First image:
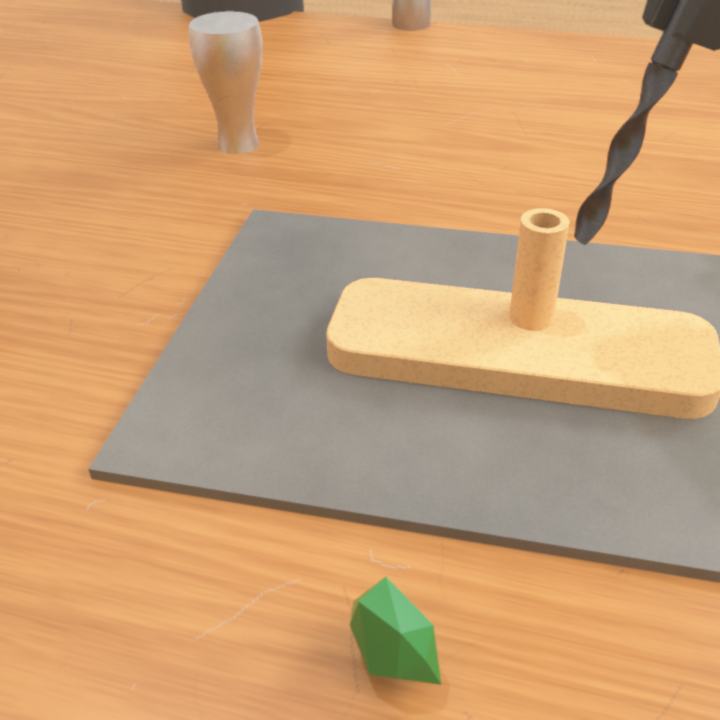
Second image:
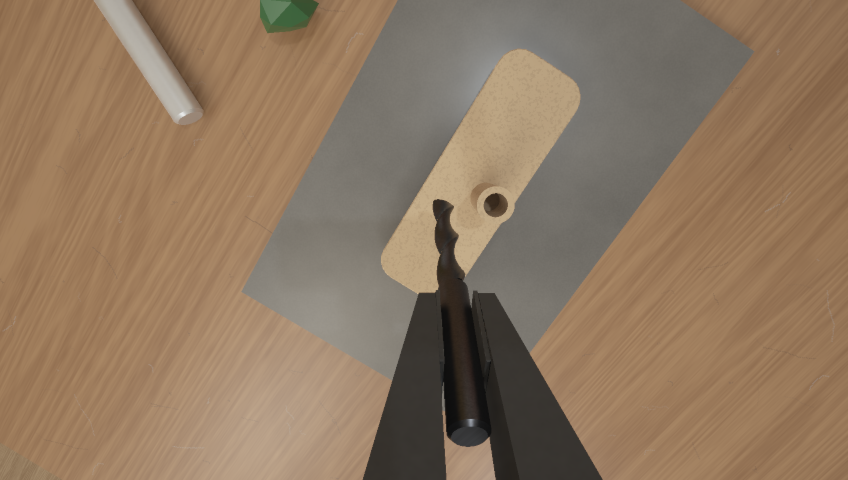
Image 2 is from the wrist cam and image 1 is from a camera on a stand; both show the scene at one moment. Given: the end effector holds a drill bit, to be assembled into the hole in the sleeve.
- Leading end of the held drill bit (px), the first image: [580, 239]
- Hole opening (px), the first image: [545, 220]
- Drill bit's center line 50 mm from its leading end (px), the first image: [674, 44]
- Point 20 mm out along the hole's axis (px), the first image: [554, 153]
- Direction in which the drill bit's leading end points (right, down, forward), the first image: [-0.31, 0.83, 0.47]
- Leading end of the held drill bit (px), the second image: [443, 204]
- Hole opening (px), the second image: [495, 205]
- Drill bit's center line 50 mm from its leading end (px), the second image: [454, 303]
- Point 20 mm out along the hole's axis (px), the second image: [504, 211]
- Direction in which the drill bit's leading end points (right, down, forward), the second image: [-0.01, -0.54, 0.84]
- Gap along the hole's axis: 4.7 mm
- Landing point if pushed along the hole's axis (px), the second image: [443, 203]
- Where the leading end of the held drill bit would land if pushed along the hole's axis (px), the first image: [577, 254]

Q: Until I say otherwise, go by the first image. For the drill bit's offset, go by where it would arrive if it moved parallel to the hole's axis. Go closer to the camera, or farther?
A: Farther.

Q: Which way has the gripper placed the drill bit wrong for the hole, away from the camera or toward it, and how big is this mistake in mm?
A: Toward the camera, 15.8 mm.

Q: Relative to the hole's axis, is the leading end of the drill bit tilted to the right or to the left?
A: Left

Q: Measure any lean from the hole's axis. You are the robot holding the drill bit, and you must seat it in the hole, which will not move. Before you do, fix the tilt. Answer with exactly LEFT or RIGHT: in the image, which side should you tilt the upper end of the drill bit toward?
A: LEFT

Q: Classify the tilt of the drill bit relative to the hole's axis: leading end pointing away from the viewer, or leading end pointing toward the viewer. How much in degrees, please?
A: Toward, 15 deg

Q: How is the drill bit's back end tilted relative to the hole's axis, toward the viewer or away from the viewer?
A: Away

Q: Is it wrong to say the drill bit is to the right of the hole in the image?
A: No

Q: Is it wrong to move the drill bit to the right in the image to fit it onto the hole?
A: Yes
